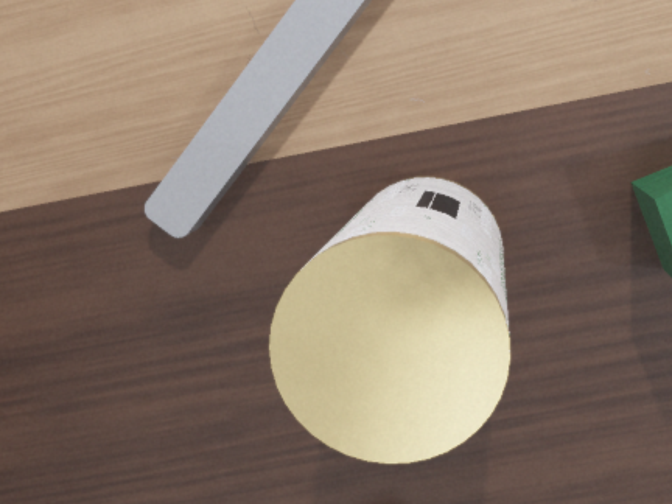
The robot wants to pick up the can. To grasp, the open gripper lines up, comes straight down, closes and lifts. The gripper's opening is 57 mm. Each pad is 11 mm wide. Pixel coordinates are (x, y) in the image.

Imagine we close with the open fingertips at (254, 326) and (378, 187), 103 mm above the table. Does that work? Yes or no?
No
